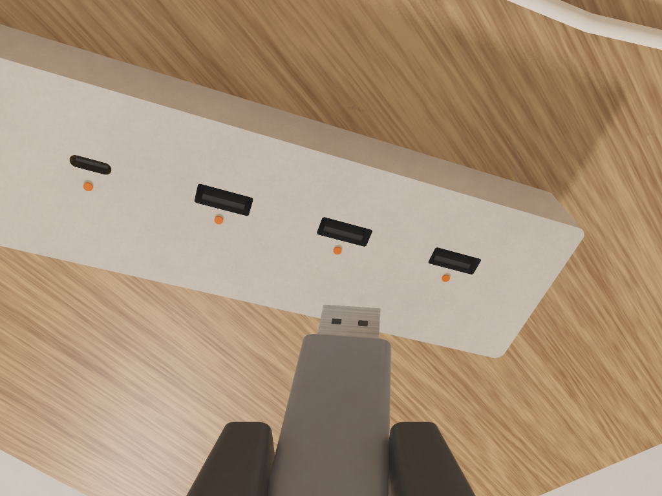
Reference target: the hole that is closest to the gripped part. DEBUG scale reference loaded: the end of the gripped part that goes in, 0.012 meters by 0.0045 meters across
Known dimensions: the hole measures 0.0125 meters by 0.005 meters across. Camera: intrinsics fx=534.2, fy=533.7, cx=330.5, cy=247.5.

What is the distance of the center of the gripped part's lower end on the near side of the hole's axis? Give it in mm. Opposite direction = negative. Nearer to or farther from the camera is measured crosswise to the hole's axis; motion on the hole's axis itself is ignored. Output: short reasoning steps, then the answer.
Tip at (351, 314), hole at (344, 232)
Gap along the axis ≈ 20.6 mm
Pushed straight in, it lands at (345, 259)
Its miss has a component of 27.2 px to the far side
Scale that way ≈ 3.51 px/mm
Offset = 27.2 / 3.51 = 7.7 mm
Answer: -7.7

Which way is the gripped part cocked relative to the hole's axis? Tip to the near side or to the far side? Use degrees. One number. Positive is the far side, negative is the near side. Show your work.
If it were straight, the gripped part would be seen about 40° from end-on
It's seen about 37° from end-on
Its back end leans 40 - 37 = 3° to the near side, so its tip points to the far side
Answer: +3

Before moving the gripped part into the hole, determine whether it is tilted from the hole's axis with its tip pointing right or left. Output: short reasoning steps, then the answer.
Tip at (351, 314)
30 mm back along its center line: (337, 425)
If it were straight, that would be at (365, 433)
The difference has a component of 26.6 px left
At about 6.14 px/mm, that's 26.6 / 6.14 = 4.3 mm
Its back end leans asin(4.3 / 30) = 8° that way, so its tip points right
Answer: right

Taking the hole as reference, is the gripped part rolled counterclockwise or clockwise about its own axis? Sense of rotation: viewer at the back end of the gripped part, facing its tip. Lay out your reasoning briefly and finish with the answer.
Across its tip, its midline runs from (323, 312) to (380, 316)
Matched to the hole, that would run from (324, 305) to (378, 323)
So it's rolled about 19° counterclockwise
Answer: counterclockwise
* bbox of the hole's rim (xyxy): [316, 216, 373, 247]
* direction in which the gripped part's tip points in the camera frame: [0.11, -0.49, 0.86]
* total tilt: 9°
